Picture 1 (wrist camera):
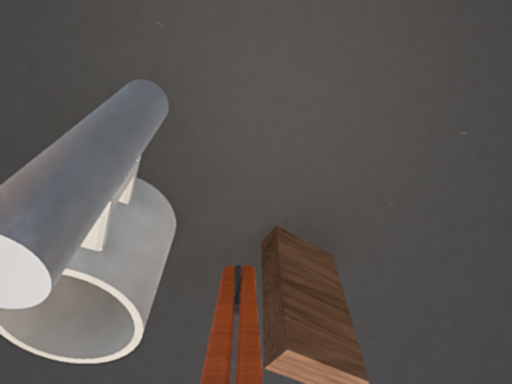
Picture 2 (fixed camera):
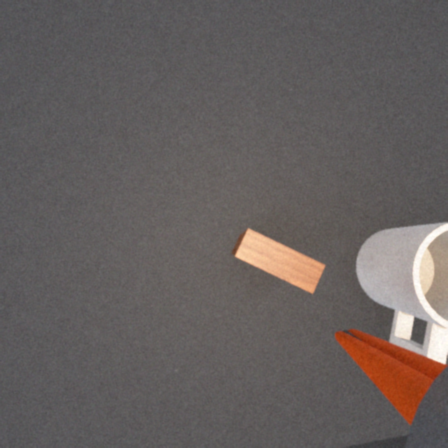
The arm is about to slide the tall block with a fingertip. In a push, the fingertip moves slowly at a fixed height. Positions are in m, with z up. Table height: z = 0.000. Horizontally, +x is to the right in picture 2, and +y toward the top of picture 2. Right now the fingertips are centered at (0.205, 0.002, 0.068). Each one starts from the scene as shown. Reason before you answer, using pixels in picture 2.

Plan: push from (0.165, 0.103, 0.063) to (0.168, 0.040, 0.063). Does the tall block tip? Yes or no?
Center of mass: (268, 258)
Path: (276, 176) to (282, 272)
The push is 0.063 m up, and the edge of the base is 0.009 m past the center of mass.
Tipping takes table friction over about 0.1, and most tables have more.
Answer: Yes

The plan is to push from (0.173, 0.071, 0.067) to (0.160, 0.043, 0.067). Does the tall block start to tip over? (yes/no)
Center of mass: (268, 258)
Path: (291, 223) to (270, 268)
The push is 0.067 m up, and the edge of the base is 0.009 m past the center of mass.
Tipping takes table friction over about 0.1, and most tables have more.
Answer: yes

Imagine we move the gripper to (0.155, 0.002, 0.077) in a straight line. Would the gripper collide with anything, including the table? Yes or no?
Path of the gripper's tip: (344, 334) to (266, 339)
Height above the table: 0.068 m to 0.077 m
Nothing is in the way.
Answer: No

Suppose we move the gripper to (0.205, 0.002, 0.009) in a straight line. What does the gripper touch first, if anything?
Path of the gripper's tip: (344, 334) to (314, 312)
Height above the table: 0.068 m to 0.009 m
Nothing is in the way.
Answer: Nothing
